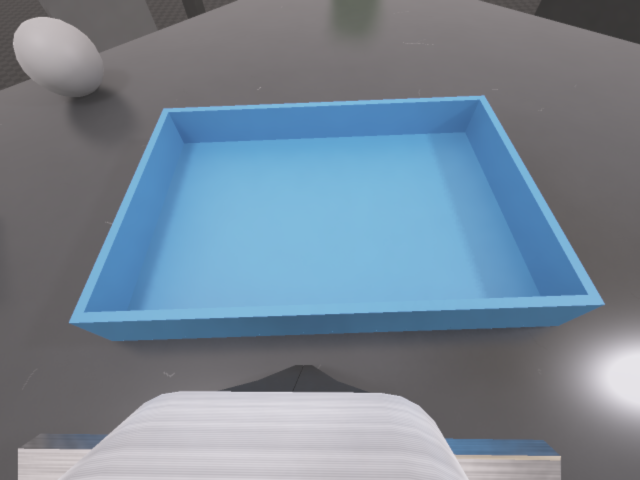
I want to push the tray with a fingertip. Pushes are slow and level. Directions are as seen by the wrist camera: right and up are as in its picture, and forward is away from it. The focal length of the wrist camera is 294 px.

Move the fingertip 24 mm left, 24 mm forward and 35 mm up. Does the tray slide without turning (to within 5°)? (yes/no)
no

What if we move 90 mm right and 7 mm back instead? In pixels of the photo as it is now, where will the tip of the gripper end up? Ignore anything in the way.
(541, 383)

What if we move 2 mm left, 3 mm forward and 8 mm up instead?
(300, 351)
